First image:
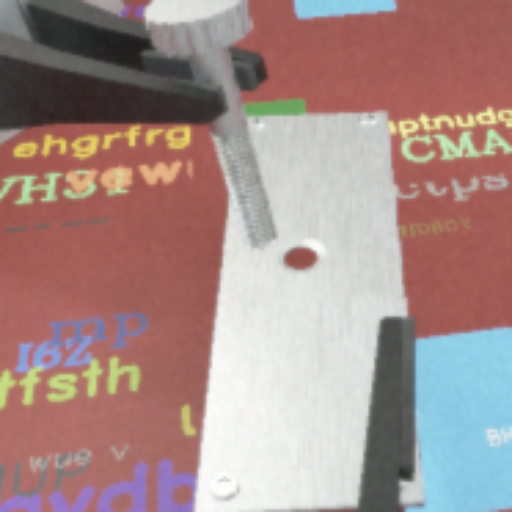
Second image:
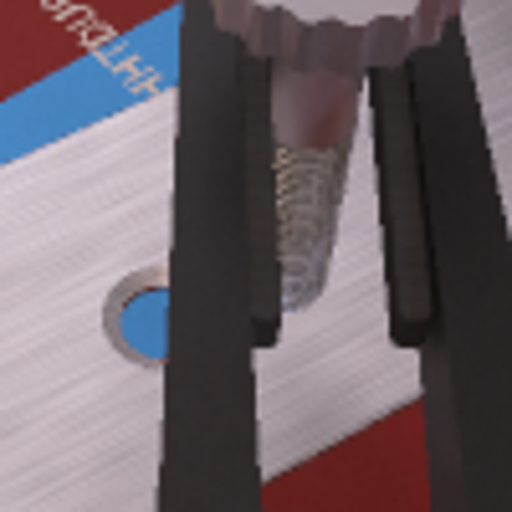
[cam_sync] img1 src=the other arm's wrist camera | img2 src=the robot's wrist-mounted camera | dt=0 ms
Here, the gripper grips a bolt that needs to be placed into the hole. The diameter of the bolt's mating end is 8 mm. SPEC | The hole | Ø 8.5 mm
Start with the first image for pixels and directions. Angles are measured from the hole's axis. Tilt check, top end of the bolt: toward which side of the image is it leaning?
Left

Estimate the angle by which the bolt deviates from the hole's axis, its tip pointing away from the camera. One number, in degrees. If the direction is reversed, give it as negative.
-7.2

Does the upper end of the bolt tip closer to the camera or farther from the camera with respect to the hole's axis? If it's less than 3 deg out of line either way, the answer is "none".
farther

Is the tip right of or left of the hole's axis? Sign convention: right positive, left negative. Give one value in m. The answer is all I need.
-0.009

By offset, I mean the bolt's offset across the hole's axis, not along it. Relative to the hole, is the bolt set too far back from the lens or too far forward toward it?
Too far forward toward the lens, 6 mm.

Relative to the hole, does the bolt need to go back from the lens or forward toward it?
Back from the lens, 6 mm.
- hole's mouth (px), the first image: (300, 255)
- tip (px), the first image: (261, 239)
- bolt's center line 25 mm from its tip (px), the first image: (233, 141)
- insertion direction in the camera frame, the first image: [0.00, 0.68, 0.73]
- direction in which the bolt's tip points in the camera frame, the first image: [0.13, 0.75, 0.65]
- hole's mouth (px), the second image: (165, 317)
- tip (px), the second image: (283, 274)
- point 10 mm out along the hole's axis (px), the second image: (170, 253)
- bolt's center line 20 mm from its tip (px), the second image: (299, 161)
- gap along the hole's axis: 0.011 m
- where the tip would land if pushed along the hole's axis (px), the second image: (272, 346)
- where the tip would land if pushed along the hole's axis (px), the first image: (267, 276)

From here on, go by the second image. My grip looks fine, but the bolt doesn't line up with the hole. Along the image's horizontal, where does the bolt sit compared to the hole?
To the right of it.

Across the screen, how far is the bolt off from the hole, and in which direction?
10 mm to the right

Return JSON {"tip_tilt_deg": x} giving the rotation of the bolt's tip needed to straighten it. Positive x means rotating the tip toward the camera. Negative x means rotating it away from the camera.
{"tip_tilt_deg": 9.4}

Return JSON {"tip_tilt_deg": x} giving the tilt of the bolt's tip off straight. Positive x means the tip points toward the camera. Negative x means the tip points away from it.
{"tip_tilt_deg": -9.4}
